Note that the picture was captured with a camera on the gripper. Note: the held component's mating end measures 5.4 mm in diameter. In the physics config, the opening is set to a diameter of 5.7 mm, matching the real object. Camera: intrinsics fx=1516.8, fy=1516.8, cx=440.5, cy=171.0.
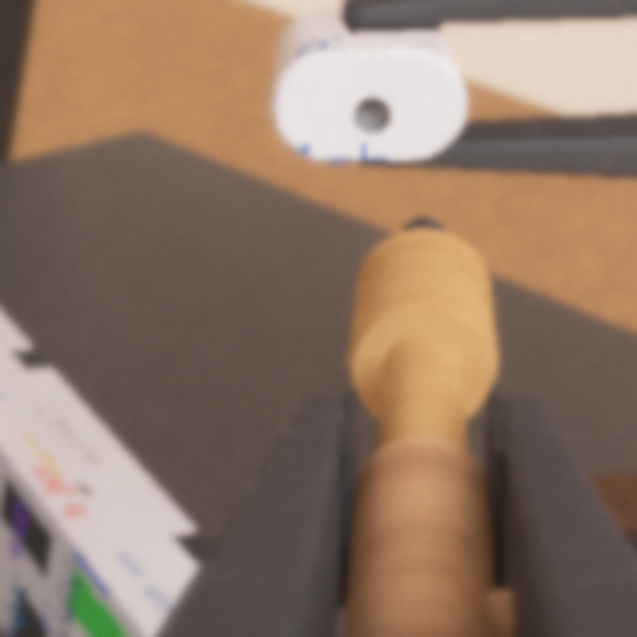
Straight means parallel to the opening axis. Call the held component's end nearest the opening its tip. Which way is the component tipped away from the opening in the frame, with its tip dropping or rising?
rising

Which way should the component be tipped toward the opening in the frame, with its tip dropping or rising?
dropping

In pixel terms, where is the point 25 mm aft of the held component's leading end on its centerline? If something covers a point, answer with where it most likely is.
(422, 334)

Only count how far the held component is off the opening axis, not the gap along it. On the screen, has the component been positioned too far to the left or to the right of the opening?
It has been positioned too far to the right.

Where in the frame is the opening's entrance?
(372, 115)

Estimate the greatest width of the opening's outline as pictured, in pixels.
40

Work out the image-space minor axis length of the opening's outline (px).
38

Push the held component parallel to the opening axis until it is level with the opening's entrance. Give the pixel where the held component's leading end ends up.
(397, 125)

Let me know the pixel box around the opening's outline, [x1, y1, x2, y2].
[352, 96, 392, 135]

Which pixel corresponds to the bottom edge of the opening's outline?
(372, 135)

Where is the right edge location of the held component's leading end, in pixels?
(447, 238)

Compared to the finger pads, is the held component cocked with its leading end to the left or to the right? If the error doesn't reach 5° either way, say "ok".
ok

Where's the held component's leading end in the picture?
(423, 238)

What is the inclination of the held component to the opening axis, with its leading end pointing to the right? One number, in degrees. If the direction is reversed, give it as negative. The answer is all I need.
4

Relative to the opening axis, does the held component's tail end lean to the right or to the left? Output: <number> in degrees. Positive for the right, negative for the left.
-4

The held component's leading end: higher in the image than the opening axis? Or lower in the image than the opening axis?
Lower

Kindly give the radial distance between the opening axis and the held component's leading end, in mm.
4
